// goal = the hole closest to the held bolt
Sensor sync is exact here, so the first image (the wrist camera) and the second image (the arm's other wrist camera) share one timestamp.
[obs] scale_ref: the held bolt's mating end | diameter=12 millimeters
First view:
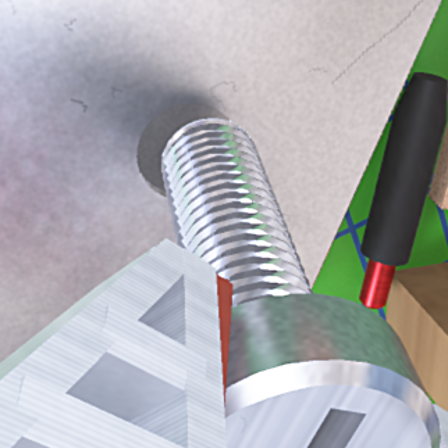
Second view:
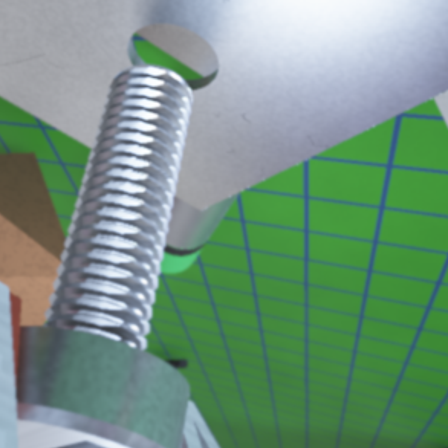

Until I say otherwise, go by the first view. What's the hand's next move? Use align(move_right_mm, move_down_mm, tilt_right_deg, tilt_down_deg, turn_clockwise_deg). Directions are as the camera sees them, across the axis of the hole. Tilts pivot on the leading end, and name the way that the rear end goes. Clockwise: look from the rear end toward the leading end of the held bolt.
align(-1.3, 1.2, 7, -7, 0)
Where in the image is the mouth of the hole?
(189, 152)
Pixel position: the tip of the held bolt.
(209, 159)
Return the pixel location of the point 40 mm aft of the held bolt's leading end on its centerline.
(275, 387)
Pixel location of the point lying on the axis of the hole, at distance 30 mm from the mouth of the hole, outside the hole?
(258, 261)
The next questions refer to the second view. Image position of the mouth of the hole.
(172, 59)
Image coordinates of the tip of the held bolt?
(150, 93)
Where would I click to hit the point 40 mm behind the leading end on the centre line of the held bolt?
(88, 358)
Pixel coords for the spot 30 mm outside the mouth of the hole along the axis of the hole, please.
(103, 241)
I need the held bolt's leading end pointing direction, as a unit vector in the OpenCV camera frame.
[0.23, -0.84, 0.49]
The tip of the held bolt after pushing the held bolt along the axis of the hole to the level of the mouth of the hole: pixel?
(162, 62)
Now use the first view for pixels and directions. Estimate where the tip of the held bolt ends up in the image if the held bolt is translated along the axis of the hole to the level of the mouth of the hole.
(198, 142)
